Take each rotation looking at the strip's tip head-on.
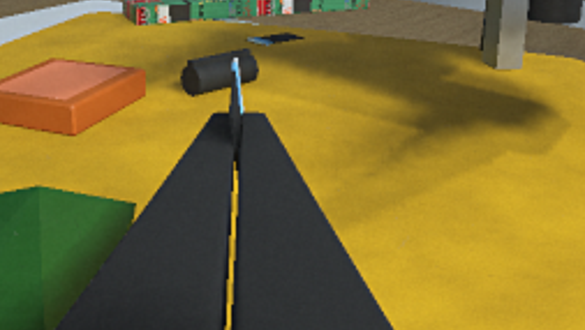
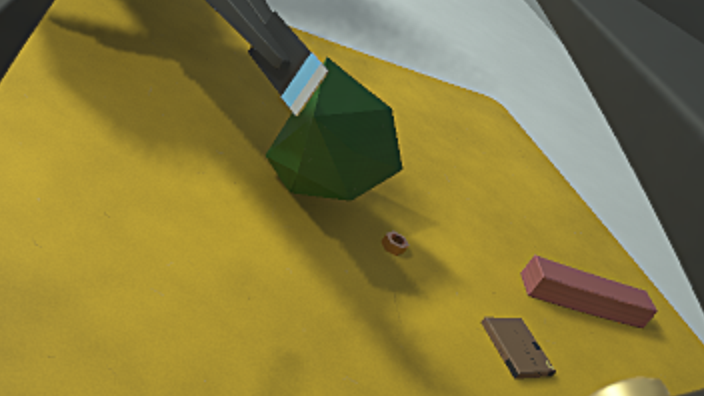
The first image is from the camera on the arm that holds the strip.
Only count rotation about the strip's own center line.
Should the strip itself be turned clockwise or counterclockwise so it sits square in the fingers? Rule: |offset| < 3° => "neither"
counterclockwise
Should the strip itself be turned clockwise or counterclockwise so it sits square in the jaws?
counterclockwise
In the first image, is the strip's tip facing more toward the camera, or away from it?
away
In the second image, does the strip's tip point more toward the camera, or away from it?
toward
